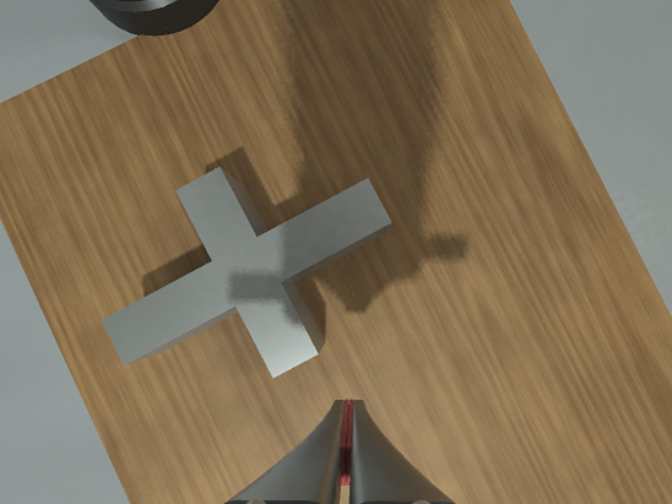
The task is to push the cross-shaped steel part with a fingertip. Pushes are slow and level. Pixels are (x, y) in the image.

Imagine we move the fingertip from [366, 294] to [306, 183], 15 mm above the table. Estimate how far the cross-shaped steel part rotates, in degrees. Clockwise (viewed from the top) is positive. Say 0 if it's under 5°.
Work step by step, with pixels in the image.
In the image, it goes mostly up.
The center of mass is at [256, 272].
The push's line passes right of the center of mass.
Pushing up, right of the center of mass, turns it counterclockwise.
Answer: -36
